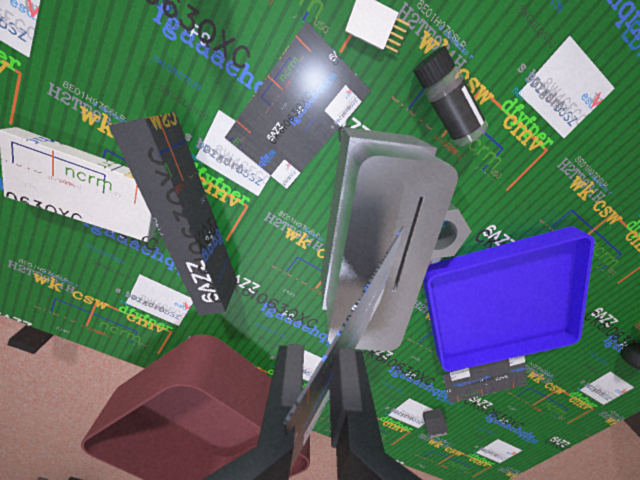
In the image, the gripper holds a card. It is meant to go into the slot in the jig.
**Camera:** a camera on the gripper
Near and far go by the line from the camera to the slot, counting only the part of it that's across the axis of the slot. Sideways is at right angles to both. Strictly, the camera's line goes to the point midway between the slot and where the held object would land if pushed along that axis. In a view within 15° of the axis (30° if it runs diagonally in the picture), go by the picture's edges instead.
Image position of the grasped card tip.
(389, 268)

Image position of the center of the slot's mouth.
(407, 247)

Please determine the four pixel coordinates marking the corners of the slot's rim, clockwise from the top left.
(420, 197), (423, 198), (396, 290), (392, 289)

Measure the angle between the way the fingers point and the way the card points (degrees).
32 degrees

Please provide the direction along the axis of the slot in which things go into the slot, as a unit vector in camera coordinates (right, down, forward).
[-0.02, -0.47, 0.88]

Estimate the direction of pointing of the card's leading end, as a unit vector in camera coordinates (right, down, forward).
[0.51, -0.57, 0.65]

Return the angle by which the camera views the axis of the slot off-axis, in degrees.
34 degrees

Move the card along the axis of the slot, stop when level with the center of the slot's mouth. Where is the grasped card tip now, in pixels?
(385, 257)

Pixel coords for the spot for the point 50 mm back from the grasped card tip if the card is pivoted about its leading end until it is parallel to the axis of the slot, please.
(424, 350)

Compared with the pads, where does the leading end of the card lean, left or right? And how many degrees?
right, 29 degrees

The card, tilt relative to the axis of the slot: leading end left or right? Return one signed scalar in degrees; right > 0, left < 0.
34

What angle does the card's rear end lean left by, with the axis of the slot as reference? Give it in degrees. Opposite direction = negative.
34

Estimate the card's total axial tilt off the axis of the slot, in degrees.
34 degrees
